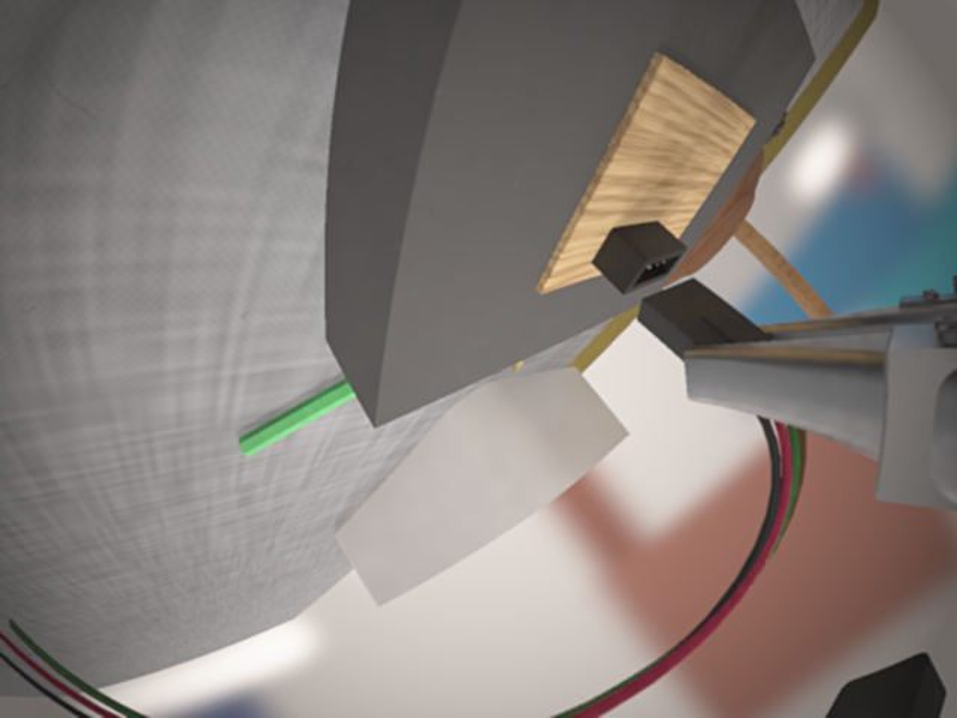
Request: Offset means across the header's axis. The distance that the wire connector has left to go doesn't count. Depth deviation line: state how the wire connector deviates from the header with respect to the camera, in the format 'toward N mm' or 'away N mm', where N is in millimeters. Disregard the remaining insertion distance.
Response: toward 3 mm

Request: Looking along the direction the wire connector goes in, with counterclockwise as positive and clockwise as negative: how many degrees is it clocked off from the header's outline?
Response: 12°

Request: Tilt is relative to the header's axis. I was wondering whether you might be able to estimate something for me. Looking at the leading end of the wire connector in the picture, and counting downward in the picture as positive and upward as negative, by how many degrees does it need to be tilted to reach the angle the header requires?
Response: -8°

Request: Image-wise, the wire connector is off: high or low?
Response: Low

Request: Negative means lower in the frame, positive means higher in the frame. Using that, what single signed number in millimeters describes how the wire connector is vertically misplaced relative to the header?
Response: -3 mm

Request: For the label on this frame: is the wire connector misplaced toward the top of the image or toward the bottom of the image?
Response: Bottom

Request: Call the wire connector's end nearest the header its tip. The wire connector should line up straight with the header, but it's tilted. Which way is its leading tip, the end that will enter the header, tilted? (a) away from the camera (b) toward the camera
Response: a

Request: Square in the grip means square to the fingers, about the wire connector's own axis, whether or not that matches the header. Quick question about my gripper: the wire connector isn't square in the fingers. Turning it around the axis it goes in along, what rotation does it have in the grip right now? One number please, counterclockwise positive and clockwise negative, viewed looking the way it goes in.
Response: 12°

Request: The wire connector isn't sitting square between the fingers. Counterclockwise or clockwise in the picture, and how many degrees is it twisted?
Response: Counterclockwise, 12°
